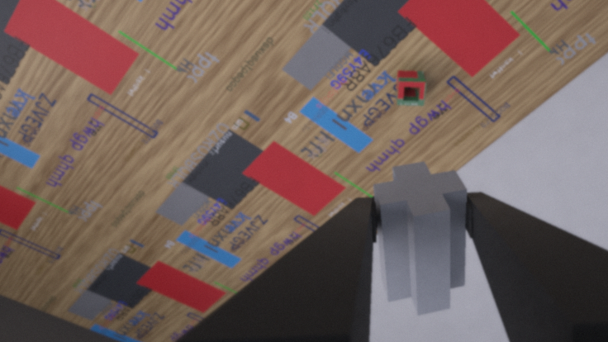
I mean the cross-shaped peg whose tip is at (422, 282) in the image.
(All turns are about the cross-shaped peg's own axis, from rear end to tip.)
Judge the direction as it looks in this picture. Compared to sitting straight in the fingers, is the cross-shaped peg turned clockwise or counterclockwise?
Counterclockwise
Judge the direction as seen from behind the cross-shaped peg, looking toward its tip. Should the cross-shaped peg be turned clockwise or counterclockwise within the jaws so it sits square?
Clockwise
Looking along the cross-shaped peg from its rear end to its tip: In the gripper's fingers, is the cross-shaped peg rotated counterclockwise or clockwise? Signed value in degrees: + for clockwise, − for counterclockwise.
-11
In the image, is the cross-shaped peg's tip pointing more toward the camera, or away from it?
Away
